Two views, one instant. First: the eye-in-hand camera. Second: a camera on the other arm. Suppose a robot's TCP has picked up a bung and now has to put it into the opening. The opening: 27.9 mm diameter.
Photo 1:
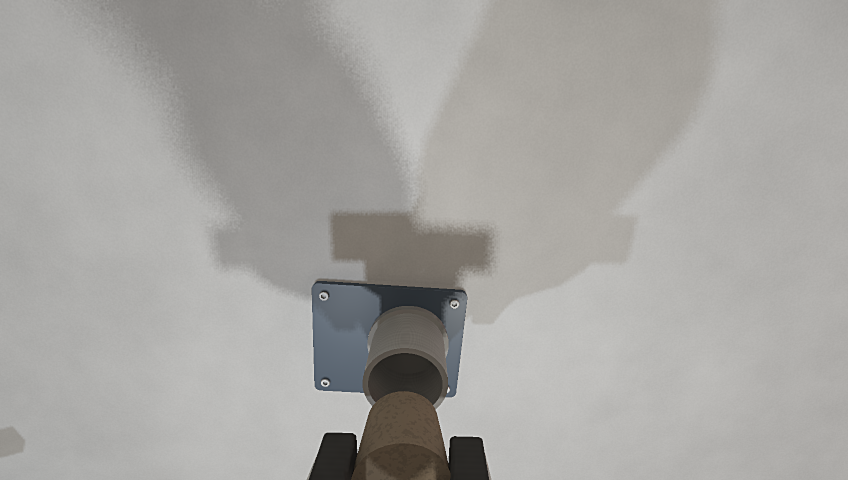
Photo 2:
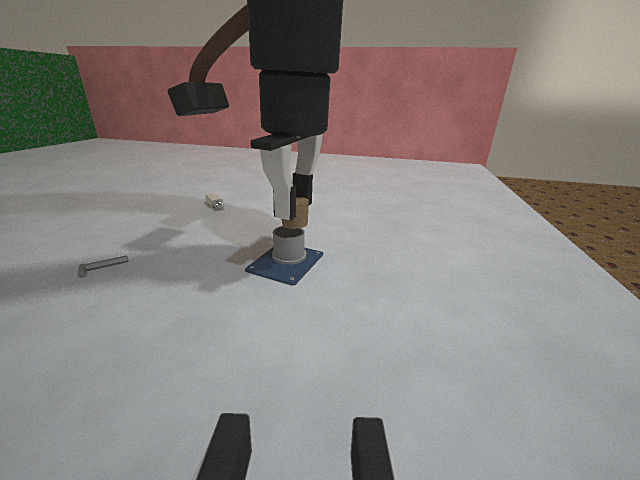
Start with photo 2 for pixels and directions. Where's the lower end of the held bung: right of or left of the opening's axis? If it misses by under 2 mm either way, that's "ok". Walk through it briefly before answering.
Leading end at (295, 224), opening at (288, 231)
Gap along the axis ≈ 9.6 mm
Pushed straight in, it lands at (295, 233)
Its miss has a component of 6.5 px right
Scale that way ≈ 1.0 px/mm
Offset = 6.5 / 1.0 = 6.5 mm
So: Right

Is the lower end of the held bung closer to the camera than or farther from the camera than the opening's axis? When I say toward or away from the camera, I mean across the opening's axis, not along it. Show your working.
Photo 2: leading end at (295, 224), opening at (288, 231)
Photo 1: leading end at (402, 422), opening at (405, 385)
Let g be the gap along the axis, d the offset away from photo 2's camera, and s the offset to the right in photo 2
s ≈ 6.5 mm
In photo 2 it looks 7.1 mm out along the axis: 0.91 g + 0.42 d = 7.1
In photo 1 it looks 0.0 mm across the axis (right is positive): 0.87 d + 0.49 s = 0.0
Solving: g = 9.5 mm, d = -3.7 mm
So: Closer

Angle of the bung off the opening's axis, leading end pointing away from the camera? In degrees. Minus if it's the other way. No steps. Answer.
-4
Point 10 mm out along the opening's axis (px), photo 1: (403, 405)
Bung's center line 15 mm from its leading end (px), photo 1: (402, 458)
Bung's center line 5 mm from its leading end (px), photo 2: (294, 219)
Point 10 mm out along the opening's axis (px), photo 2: (288, 222)
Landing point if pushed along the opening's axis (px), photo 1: (404, 401)
